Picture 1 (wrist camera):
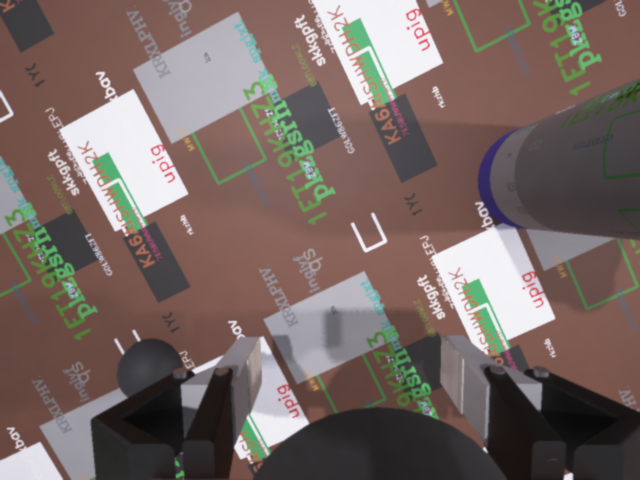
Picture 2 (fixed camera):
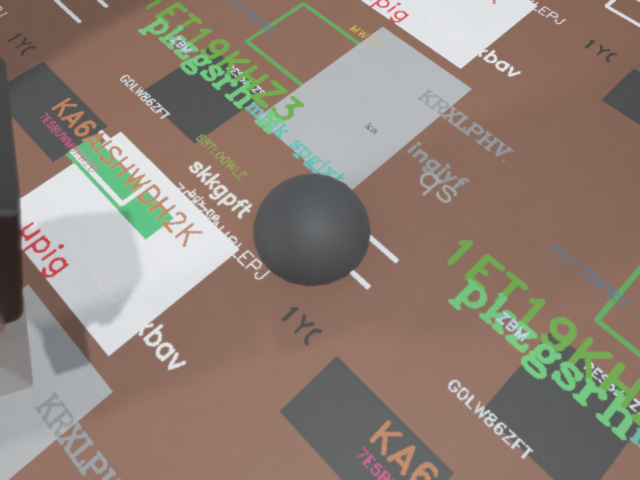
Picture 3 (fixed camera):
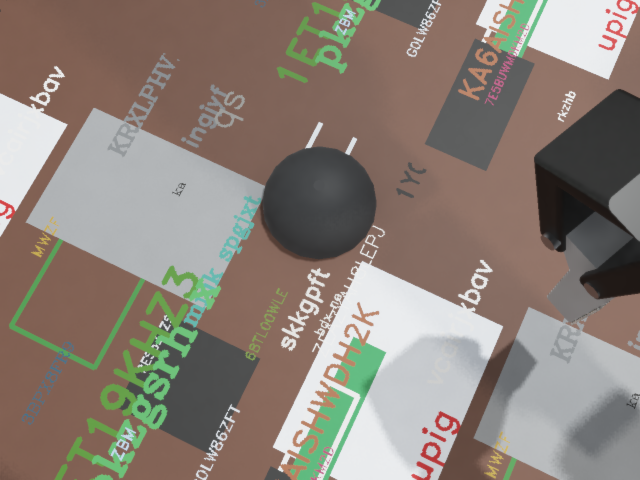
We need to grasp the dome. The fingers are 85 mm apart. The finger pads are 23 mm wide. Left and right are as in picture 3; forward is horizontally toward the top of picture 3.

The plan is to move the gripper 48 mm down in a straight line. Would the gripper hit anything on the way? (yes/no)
no
